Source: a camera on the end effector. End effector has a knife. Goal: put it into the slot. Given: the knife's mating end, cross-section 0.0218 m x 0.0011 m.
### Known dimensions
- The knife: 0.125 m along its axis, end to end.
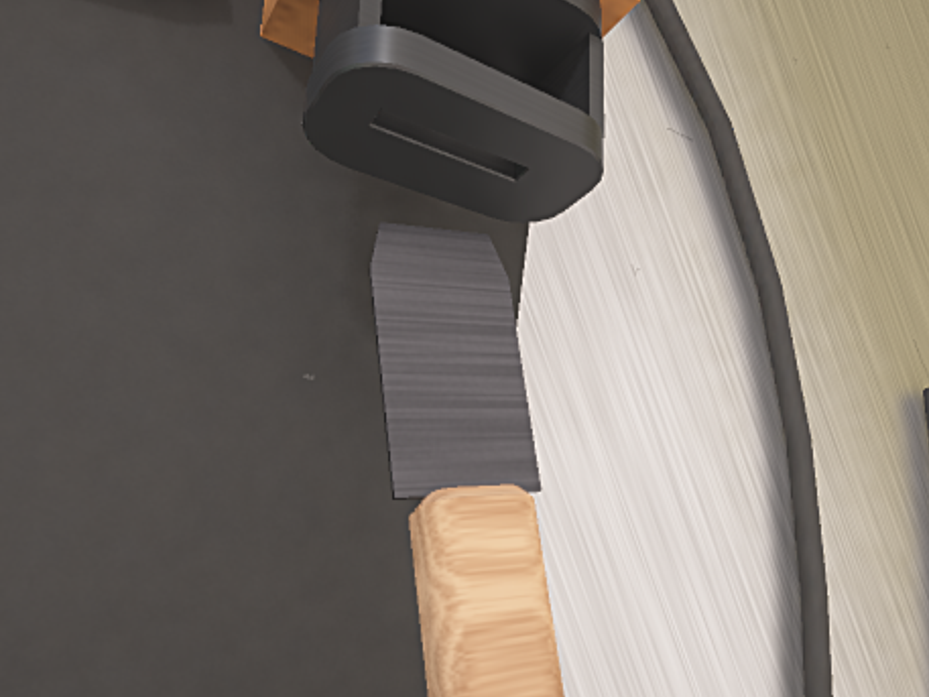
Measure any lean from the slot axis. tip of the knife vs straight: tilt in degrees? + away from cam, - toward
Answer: +3°
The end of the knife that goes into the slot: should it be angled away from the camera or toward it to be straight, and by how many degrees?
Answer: Toward the camera, 3°
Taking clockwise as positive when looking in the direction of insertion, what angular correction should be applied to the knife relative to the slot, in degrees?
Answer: 9°
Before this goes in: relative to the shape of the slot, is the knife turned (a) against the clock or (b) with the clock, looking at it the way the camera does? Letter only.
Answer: a
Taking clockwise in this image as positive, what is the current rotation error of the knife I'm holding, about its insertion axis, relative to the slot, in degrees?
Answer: -9°
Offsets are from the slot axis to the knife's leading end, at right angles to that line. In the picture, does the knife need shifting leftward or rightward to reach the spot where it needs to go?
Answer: It needs shifting rightward.
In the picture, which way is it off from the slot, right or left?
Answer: left
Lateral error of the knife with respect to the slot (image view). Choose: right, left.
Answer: Left
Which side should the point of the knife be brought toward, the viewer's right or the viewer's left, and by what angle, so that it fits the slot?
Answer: The viewer's right, 9°
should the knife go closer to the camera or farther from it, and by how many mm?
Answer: closer to the camera, 4 mm
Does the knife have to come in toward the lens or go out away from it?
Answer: in
